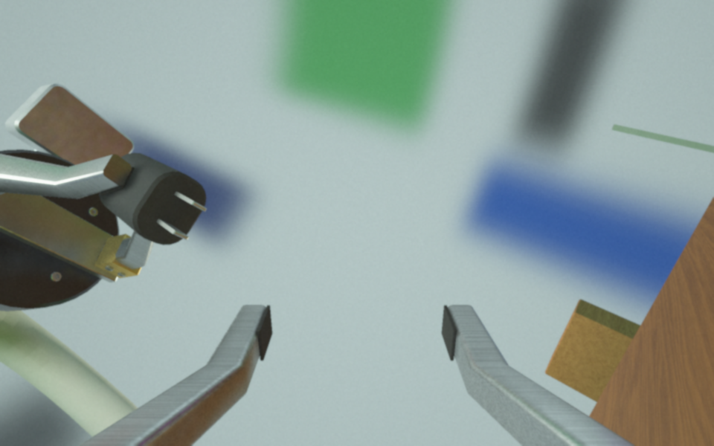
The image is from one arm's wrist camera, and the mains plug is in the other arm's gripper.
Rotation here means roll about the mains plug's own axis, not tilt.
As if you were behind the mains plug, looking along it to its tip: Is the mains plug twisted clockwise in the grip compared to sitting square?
Yes
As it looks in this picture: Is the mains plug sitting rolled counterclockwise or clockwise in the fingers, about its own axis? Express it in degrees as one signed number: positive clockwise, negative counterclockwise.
-8
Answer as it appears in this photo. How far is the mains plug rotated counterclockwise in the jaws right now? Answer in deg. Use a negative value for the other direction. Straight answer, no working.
8
